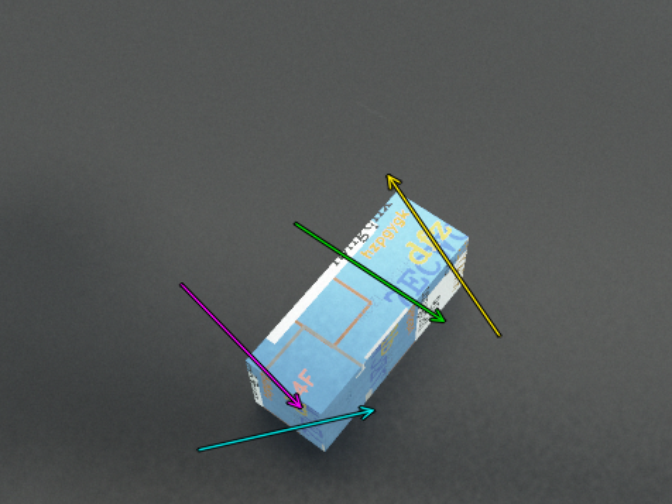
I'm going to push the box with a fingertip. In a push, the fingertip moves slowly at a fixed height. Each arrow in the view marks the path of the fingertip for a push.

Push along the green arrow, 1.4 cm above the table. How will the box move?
It slides, and turns clockwise by about 65° (seen from above).
